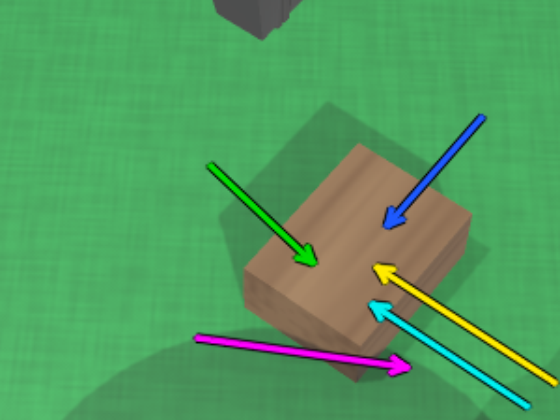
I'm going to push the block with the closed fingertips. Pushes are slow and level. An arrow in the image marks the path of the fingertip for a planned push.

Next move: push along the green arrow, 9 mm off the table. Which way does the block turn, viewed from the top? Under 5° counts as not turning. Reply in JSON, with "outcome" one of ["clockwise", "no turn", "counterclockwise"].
{"outcome": "counterclockwise"}
